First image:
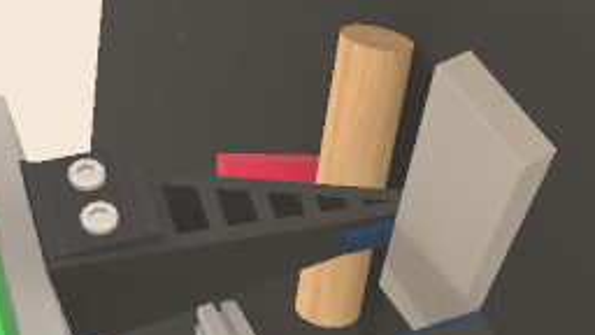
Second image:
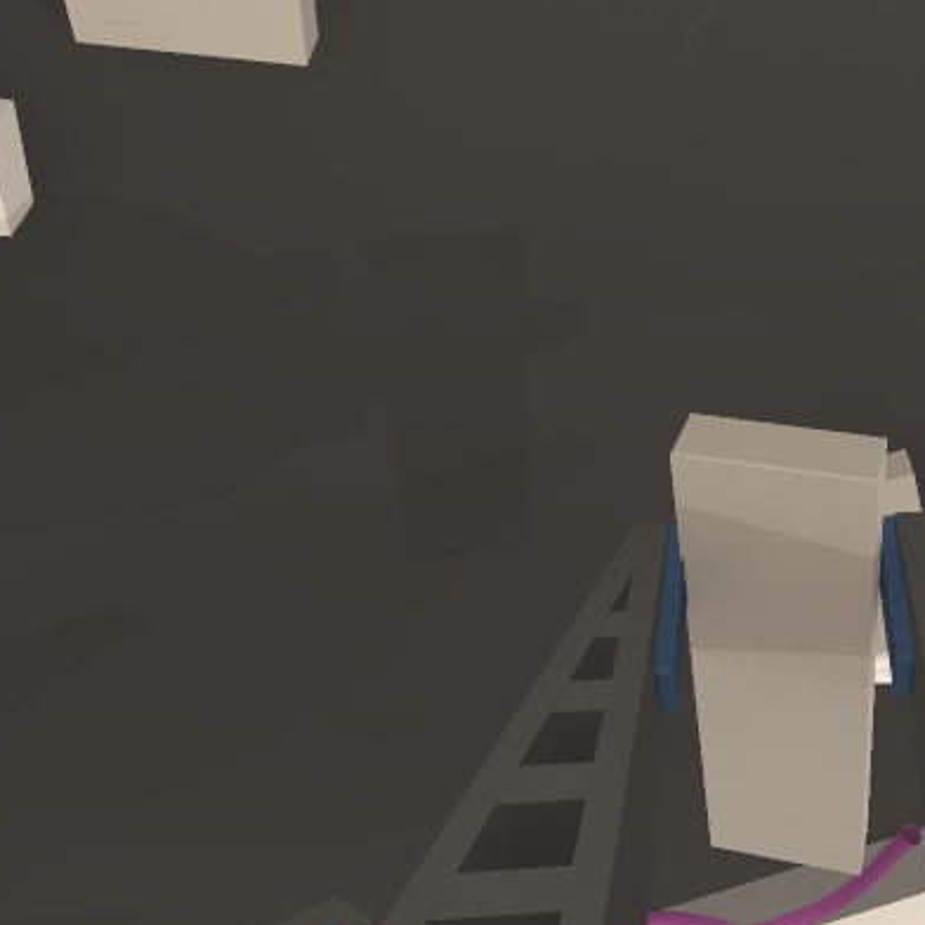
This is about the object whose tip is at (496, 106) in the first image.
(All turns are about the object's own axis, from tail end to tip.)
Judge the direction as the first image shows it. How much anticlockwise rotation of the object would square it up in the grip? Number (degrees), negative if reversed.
-14
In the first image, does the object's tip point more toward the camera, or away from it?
toward
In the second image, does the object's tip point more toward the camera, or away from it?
away
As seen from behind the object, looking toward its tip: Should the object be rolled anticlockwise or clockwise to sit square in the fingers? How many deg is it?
14° anticlockwise
